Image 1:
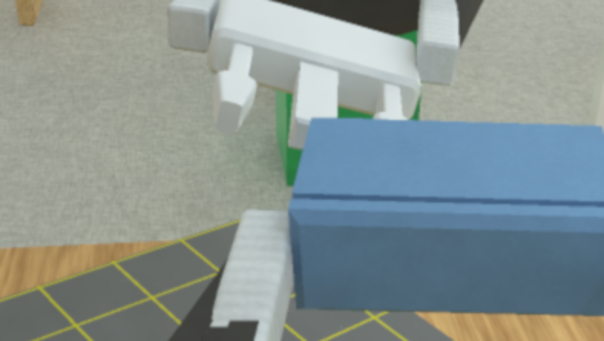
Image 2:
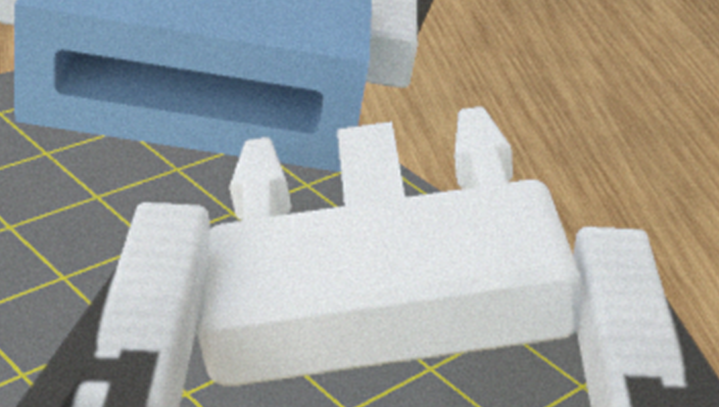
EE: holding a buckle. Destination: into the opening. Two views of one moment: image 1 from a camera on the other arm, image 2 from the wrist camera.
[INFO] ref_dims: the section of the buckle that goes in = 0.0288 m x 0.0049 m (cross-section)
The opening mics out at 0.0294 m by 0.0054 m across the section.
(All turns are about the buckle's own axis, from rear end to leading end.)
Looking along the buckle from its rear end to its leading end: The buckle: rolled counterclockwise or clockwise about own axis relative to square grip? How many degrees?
Counterclockwise, 10 deg

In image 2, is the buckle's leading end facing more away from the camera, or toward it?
Away

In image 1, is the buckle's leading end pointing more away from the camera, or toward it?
Toward

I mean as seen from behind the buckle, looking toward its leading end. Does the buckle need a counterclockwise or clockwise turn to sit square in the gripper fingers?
Clockwise

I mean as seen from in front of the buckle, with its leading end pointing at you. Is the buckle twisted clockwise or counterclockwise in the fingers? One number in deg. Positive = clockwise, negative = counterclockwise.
10
